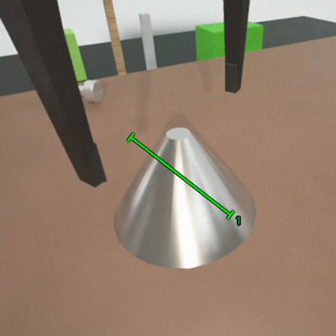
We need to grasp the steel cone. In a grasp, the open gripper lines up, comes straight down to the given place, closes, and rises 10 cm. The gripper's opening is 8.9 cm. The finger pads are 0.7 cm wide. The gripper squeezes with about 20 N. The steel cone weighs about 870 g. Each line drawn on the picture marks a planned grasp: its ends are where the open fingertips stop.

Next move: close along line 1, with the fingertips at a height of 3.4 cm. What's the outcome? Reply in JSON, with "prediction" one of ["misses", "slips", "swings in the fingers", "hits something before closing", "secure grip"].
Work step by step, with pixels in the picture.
Open fingertips: (130, 137) and (230, 214)
Way in: clear.
The fingers overlap it by 1.8 cm from their tips.
They meet a corner or a slope.
That's too steep for friction to hold.
Answer: {"prediction": "slips"}
